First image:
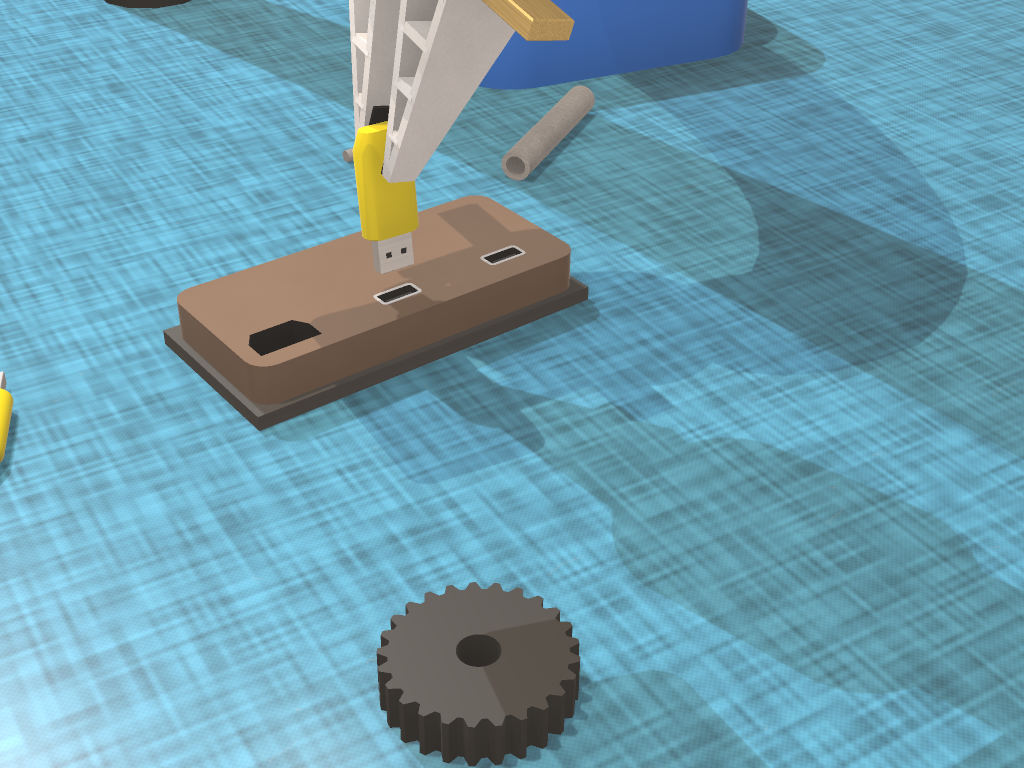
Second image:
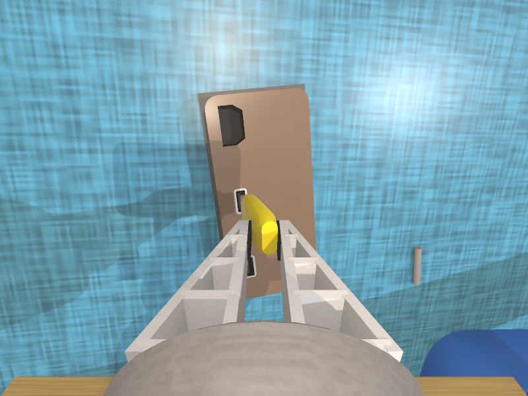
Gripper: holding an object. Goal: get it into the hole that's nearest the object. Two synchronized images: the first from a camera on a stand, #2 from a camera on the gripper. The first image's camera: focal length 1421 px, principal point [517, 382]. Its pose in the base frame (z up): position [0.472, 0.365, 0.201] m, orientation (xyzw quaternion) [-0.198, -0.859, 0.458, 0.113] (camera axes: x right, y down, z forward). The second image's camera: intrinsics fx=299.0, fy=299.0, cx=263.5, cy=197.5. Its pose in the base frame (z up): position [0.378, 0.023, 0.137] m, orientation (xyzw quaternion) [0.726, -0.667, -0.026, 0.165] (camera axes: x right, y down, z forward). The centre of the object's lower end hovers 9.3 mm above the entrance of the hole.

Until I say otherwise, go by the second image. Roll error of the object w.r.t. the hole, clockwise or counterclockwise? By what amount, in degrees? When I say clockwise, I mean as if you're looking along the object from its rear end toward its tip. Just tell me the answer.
5° clockwise

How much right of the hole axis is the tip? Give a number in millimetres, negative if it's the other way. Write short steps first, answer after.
Tip at [244, 205], hole at [241, 201]
Gap along the axis ≈ 9.3 mm
Pushed straight in, it lands at [242, 200]
Its miss has a component of 1.4 px right
Scale that way ≈ 1.76 px/mm
Offset = 1.4 / 1.76 = 0.8 mm
=> 0.8

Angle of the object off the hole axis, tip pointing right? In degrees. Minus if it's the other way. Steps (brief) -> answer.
Tip at [244, 205]
30 mm back along its center line: [259, 224]
If it were straight, that would be at [252, 225]
The difference has a component of 6.4 px right
At about 2.24 px/mm, that's 6.4 / 2.24 = 2.9 mm
Its rear end leans asin(2.9 / 30) = 6° that way, so its tip points left
=> -6

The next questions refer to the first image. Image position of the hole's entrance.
[397, 293]

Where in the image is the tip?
[394, 267]

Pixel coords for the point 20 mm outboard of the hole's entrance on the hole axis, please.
[395, 237]

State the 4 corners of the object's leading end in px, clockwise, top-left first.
[374, 270], [407, 259], [414, 264], [381, 274]

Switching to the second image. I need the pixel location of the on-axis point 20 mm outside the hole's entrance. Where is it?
[245, 212]

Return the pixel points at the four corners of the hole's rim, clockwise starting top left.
[235, 191], [244, 190], [247, 211], [238, 212]

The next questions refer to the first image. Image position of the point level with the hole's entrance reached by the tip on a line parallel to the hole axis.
[395, 292]

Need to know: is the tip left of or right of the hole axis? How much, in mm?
0.6 mm left

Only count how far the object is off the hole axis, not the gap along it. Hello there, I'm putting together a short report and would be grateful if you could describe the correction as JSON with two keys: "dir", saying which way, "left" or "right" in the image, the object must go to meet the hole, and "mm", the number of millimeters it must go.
{"dir": "right", "mm": 0.6}
